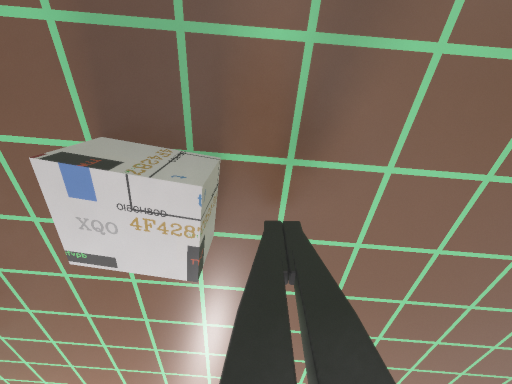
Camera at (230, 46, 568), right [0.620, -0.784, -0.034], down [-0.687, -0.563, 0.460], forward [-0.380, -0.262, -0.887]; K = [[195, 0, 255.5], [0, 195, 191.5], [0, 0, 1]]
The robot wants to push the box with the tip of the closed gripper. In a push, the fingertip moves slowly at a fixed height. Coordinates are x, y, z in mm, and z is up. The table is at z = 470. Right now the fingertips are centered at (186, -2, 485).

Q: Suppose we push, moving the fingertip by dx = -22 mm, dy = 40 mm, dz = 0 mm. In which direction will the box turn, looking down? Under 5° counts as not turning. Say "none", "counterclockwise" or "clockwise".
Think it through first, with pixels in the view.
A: The push goes from (281, 226) to (194, 212).
In the view, it goes mostly left.
The center of mass is at (148, 208). Projected to the push's height, it's at (151, 205).
The push's line passes through the center of mass.
Pushing left, through the center of mass, slides it with almost no turn.
Answer: none

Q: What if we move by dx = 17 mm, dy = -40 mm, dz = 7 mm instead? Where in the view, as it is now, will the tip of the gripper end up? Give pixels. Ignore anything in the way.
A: (362, 253)
